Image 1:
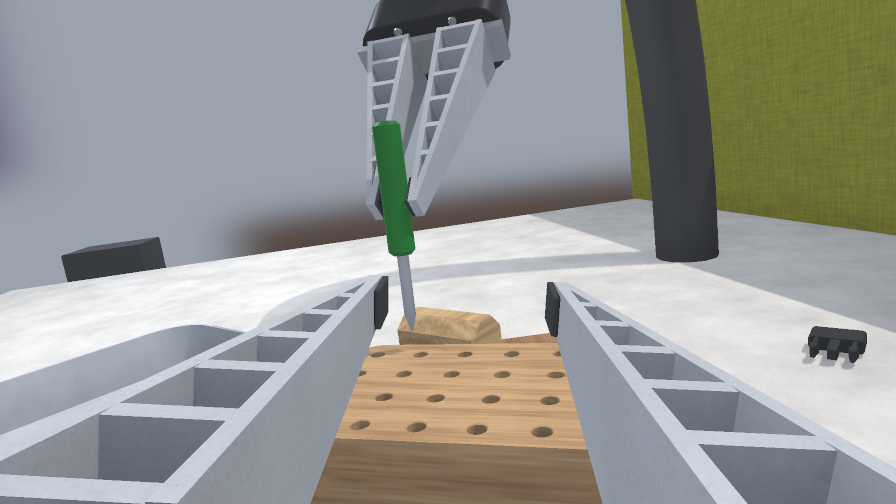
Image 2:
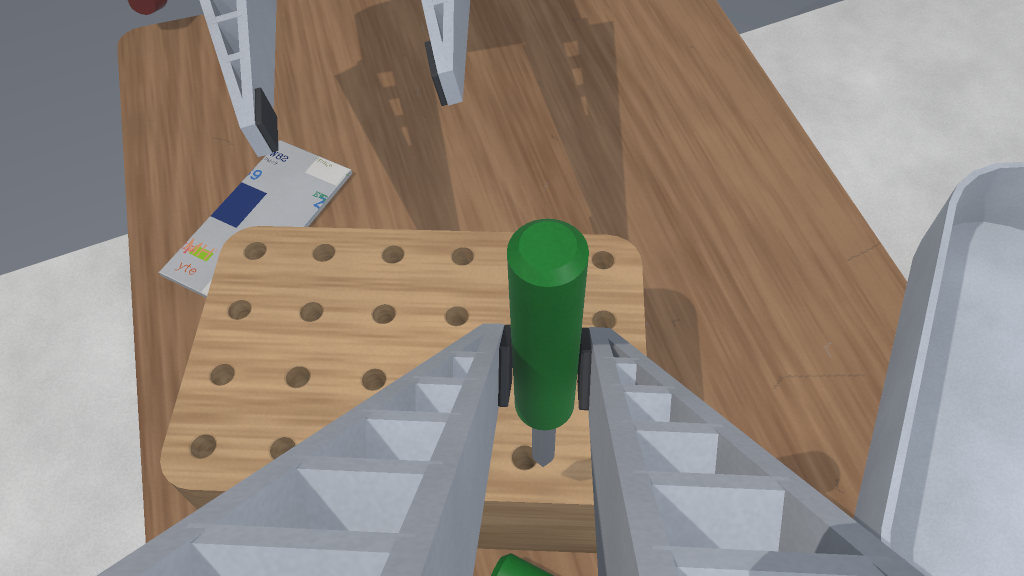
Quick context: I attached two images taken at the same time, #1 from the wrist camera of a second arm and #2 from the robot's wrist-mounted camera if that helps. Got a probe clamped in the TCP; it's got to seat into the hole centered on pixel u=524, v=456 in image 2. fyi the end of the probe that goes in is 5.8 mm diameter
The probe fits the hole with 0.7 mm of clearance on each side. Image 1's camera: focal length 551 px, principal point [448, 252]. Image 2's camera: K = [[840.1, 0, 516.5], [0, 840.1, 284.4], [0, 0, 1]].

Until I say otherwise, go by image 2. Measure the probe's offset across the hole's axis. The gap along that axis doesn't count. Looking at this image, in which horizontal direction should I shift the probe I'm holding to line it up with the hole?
To the left.

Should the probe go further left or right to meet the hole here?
left

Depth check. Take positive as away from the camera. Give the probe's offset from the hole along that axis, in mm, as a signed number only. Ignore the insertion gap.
-6.3

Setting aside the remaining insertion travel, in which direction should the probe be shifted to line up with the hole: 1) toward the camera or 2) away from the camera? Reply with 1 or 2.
2

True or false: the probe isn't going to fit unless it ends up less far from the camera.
False

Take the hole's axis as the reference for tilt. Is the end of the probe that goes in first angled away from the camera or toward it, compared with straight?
away

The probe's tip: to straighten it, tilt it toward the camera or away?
Toward, by 2°.
